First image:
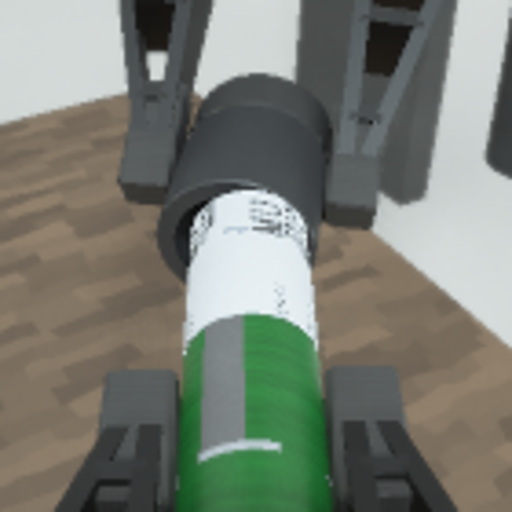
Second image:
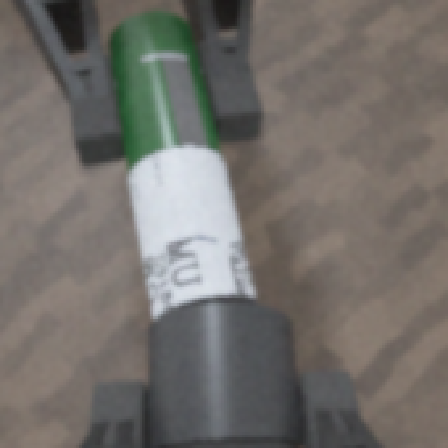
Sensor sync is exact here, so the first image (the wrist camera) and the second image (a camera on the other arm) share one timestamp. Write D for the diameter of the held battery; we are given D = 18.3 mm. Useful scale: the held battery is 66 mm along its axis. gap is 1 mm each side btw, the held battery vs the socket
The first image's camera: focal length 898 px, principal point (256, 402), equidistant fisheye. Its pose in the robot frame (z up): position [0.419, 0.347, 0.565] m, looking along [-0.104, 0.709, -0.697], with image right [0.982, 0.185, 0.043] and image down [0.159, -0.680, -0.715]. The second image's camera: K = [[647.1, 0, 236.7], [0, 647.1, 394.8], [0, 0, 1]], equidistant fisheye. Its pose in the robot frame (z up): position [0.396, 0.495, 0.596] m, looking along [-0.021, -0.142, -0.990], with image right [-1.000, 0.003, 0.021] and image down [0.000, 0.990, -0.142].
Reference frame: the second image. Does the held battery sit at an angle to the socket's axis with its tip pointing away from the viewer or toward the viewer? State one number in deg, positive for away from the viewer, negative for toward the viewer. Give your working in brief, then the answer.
Tip at (205, 314)
50 mm back along its center line: (159, 89)
If it were straight, that would be at (197, 97)
The difference has a component of 12.0 px toward the viewer
At about 3.06 px/mm, that's 12.0 / 3.06 = 3.9 mm
Its rear end leans asin(3.9 / 50) = 4° that way, so its tip points away from the viewer
=> 4

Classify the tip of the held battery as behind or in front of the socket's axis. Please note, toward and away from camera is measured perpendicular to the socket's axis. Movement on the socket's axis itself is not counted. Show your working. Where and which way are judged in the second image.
The second image: tip at (205, 314), socket at (220, 328)
The first image: tip at (248, 237), socket at (235, 246)
Let g be the gap along the axis, d the offset away from the second image's camera, and s the offset to the right in the second image
s ≈ -2.4 mm
In the second image it looks 2.7 mm out along the axis: 0.94 g - 0.35 d = 2.7
In the first image it looks -1.9 mm out along the axis: 0.66 g + 0.74 d + 0.13 s = -1.9
Solving: g = 1.6 mm, d = -3.5 mm
=> in front

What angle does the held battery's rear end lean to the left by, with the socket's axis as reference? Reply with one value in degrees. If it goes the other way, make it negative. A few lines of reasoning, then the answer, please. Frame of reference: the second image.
Tip at (205, 314)
50 mm back along its center line: (159, 89)
If it were straight, that would be at (197, 97)
The difference has a component of 37.1 px to the left
At about 4.82 px/mm, that's 37.1 / 4.82 = 7.7 mm
Its rear end leans asin(7.7 / 50) = 9° that way, so its tip points to the right
=> 9

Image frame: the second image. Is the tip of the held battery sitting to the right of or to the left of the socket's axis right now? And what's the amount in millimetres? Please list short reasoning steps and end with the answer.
Tip at (205, 314), socket at (220, 328)
Gap along the axis ≈ 1.5 mm
Pushed straight in, it lands at (206, 322)
Its miss has a component of 13.6 px to the left
Scale that way ≈ 5.6 px/mm
Offset = 13.6 / 5.6 = 2.4 mm
=> left, 2.4 mm
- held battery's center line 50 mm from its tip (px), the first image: (253, 484)
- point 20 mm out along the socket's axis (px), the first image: (213, 333)
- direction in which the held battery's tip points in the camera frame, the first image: [-0.02, -0.72, 0.70]
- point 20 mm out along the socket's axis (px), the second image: (215, 232)
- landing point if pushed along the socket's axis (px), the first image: (250, 231)

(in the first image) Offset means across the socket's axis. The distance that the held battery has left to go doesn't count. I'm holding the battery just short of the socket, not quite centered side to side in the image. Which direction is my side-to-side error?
Rightward.
